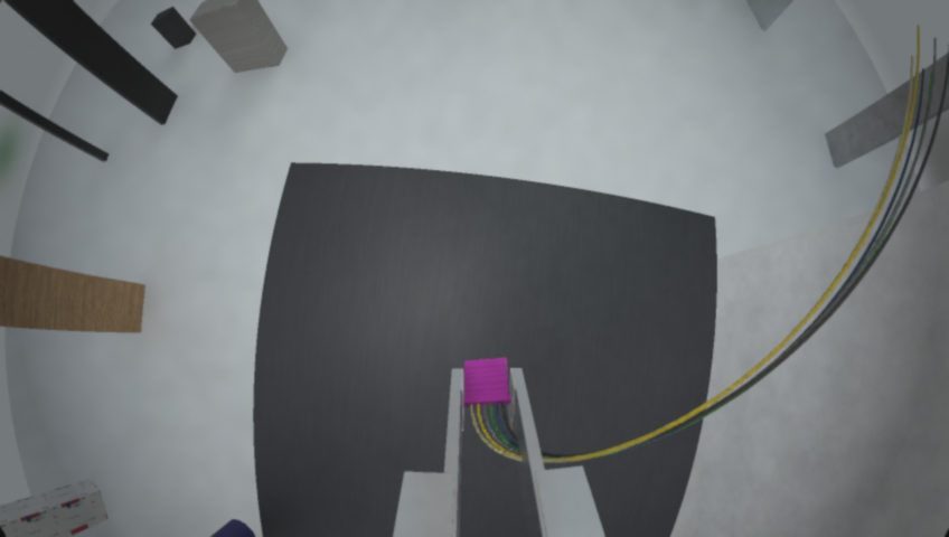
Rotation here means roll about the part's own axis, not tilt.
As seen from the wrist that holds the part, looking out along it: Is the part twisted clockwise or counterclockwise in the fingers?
counterclockwise
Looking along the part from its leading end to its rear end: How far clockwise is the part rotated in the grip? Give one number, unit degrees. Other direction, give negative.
9
